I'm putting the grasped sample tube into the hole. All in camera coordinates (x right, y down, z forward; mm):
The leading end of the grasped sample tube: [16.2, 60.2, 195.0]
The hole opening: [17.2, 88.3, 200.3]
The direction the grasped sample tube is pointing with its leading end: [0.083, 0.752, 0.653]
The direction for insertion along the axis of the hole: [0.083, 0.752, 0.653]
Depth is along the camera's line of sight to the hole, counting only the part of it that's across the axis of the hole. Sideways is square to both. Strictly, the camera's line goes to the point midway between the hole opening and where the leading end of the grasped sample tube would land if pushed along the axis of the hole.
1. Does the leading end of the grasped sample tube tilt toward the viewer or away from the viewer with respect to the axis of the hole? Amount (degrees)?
0.0°
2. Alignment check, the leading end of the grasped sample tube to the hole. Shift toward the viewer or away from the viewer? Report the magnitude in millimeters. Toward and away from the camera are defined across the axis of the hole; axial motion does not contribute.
Toward, 14.4 mm
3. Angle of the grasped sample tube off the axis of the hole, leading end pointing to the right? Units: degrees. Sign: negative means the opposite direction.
0.0
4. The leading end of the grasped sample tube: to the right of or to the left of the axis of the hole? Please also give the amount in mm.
Right, 0.8 mm
